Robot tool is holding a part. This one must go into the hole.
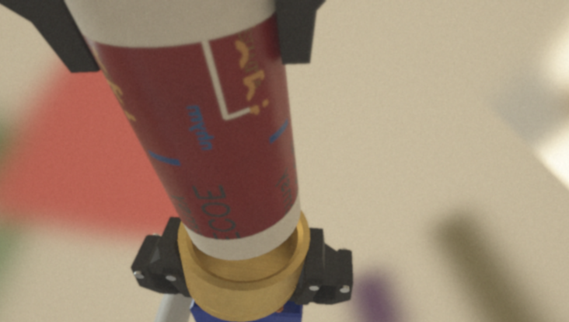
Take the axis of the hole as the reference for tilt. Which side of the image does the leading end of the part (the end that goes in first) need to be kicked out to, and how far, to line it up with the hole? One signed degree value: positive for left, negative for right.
13°
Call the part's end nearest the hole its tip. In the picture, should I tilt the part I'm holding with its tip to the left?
Yes
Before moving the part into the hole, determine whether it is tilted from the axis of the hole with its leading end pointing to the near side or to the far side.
Near side
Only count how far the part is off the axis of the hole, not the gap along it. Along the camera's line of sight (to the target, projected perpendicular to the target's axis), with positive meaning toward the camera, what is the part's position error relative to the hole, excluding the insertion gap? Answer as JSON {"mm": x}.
{"mm": 4.4}
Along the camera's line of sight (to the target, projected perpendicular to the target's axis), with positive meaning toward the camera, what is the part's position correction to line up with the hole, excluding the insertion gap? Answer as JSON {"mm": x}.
{"mm": -4.4}
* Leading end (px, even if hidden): (246, 214)
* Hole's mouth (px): (247, 230)
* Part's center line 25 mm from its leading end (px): (232, 168)
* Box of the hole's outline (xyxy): [191, 191, 298, 278]
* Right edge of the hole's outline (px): (298, 231)
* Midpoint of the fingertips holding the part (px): (198, 54)
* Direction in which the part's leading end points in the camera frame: [0.03, 0.70, 0.71]
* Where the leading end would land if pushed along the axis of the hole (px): (244, 238)
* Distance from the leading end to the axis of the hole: 4.5 mm
